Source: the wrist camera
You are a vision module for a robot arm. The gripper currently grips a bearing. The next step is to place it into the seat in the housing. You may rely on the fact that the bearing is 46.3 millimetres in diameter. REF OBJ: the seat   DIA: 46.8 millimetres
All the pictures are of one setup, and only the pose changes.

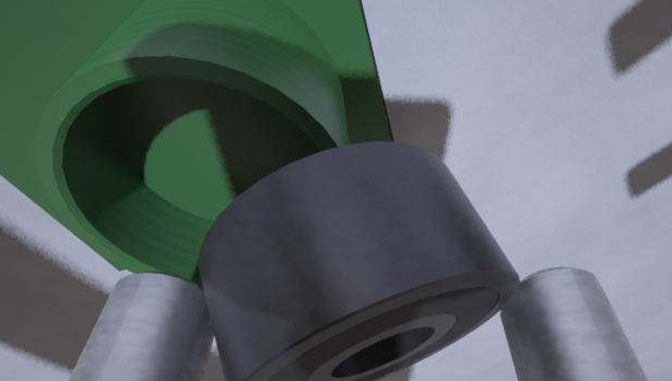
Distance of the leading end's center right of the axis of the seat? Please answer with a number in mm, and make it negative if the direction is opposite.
22.3
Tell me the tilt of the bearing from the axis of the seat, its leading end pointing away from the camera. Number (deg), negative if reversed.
-9.0
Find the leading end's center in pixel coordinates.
[337, 243]
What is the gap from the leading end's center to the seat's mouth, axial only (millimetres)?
8.5 mm

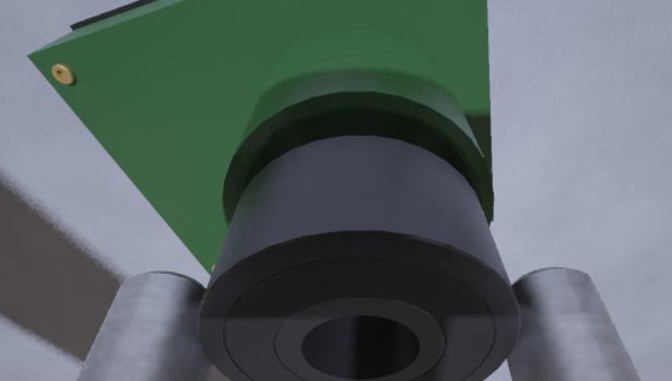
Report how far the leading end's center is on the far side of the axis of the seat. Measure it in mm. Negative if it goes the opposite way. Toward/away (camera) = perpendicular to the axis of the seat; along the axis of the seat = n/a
0.0
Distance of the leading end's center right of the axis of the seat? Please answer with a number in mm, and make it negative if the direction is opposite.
0.0
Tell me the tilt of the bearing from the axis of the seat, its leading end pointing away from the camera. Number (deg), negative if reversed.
0.0
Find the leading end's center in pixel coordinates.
[359, 251]
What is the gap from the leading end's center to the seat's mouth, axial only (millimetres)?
7.3 mm

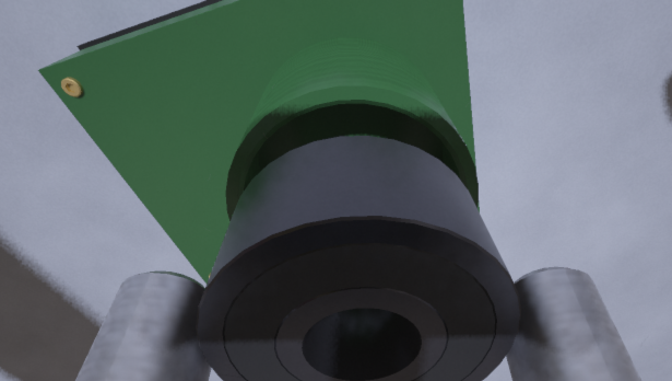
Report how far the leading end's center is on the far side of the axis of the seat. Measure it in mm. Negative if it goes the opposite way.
-0.1
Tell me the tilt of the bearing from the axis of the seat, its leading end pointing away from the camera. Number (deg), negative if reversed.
0.0
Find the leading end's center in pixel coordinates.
[357, 254]
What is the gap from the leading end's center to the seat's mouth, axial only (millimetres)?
12.7 mm

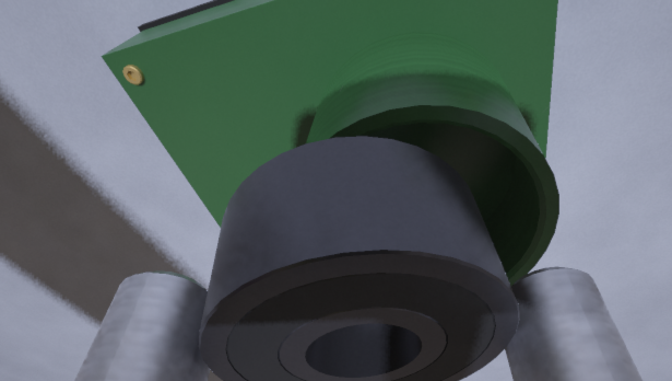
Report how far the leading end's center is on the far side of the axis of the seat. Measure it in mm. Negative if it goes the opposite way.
-2.8
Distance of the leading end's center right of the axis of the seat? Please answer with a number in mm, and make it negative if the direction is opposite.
-12.4
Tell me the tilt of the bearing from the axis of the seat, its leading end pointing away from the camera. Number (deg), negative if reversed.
-5.4
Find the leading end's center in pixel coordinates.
[353, 247]
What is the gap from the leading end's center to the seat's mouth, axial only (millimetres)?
6.6 mm

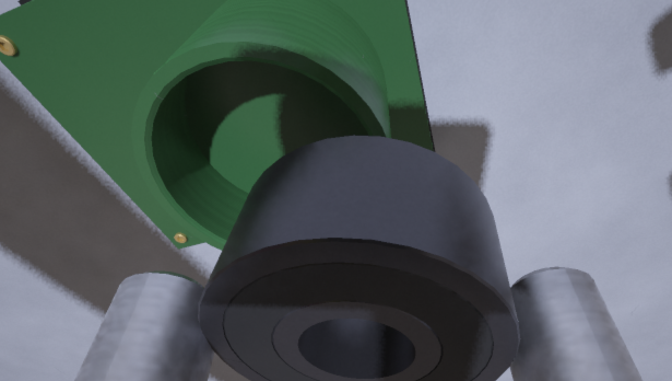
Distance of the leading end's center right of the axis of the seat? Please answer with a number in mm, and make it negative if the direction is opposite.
21.1
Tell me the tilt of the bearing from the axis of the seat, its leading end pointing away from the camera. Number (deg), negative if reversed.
-1.2
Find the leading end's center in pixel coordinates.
[367, 250]
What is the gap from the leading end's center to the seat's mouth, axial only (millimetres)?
17.7 mm

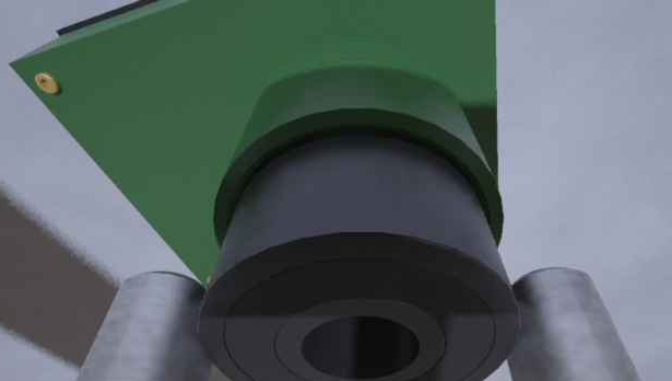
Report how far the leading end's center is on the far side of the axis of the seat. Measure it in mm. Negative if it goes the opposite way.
0.1
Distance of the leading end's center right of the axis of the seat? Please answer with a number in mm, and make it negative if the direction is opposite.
0.0
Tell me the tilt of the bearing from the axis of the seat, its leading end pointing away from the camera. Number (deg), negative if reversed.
-0.3
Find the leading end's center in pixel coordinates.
[360, 251]
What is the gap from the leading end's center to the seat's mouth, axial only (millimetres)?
0.9 mm

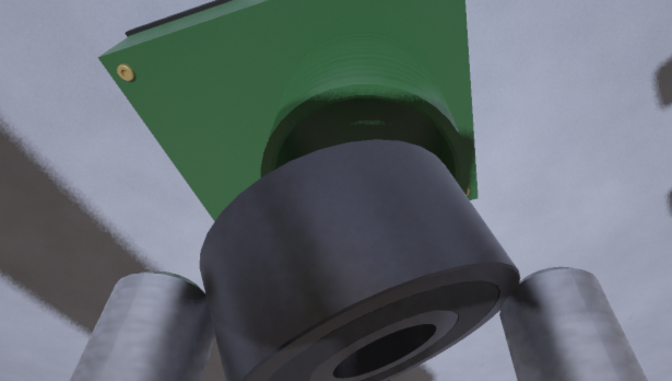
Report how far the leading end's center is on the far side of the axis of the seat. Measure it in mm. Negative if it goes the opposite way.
-9.9
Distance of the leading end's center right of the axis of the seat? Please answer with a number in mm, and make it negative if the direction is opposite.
-6.0
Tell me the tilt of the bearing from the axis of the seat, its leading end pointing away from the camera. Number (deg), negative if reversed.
-14.6
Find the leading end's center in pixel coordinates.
[337, 245]
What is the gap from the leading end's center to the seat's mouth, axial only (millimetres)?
31.5 mm

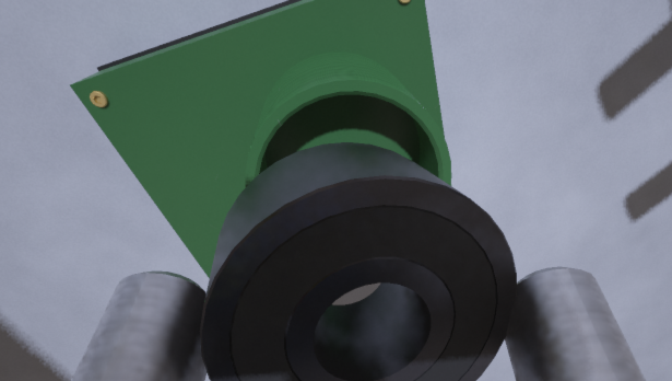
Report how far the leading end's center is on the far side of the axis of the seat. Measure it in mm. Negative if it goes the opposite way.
-0.6
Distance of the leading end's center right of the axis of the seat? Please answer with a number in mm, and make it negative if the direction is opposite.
-4.6
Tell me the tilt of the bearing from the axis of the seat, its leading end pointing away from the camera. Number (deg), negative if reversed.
7.8
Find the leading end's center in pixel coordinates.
[344, 266]
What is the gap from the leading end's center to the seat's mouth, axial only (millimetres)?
31.5 mm
